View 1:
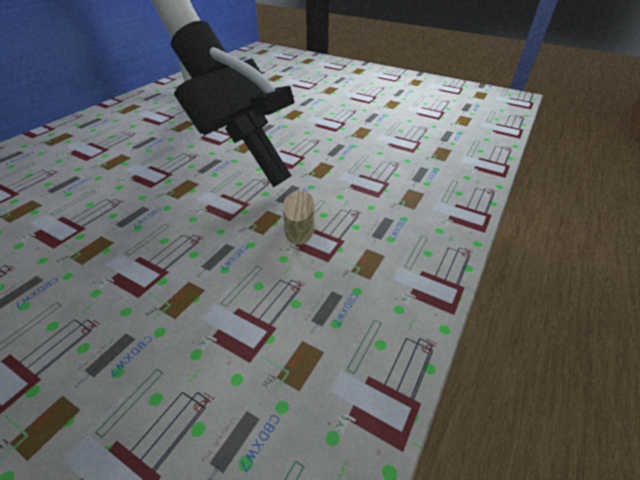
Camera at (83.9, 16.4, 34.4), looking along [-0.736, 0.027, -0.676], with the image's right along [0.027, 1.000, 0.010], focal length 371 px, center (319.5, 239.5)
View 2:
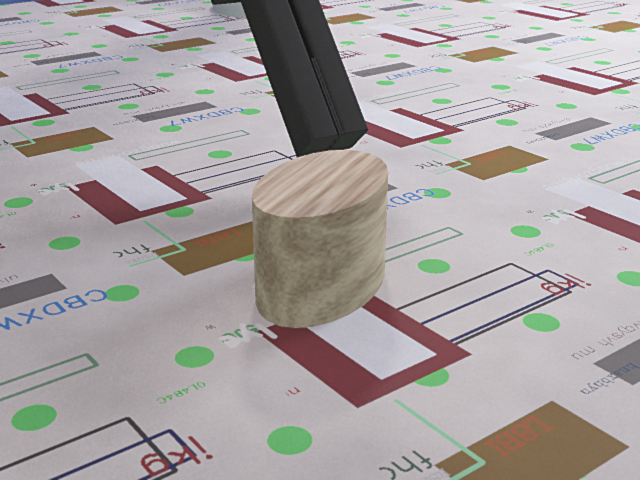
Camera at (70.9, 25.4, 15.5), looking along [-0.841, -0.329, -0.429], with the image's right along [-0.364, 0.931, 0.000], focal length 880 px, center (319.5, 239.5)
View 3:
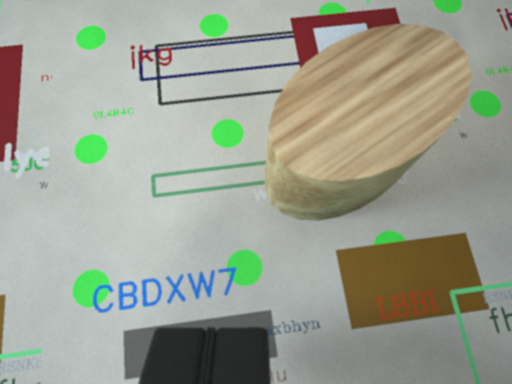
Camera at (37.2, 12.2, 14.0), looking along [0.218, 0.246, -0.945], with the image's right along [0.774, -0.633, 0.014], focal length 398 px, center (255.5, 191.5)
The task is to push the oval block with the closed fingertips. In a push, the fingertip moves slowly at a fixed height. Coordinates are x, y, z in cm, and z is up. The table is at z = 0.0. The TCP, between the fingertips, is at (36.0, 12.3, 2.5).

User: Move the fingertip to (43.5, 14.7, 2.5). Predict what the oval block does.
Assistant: It slides along with almost no turn.

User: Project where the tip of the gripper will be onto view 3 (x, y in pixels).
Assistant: (353, 136)

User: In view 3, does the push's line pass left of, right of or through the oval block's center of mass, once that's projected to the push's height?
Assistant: Through it

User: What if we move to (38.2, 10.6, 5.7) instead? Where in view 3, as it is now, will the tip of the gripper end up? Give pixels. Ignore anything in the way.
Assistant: (344, 361)

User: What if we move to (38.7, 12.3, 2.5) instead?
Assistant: (288, 291)

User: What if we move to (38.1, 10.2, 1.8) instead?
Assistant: (319, 363)

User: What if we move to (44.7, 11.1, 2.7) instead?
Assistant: (464, 193)

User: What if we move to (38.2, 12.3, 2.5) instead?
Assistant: (274, 303)
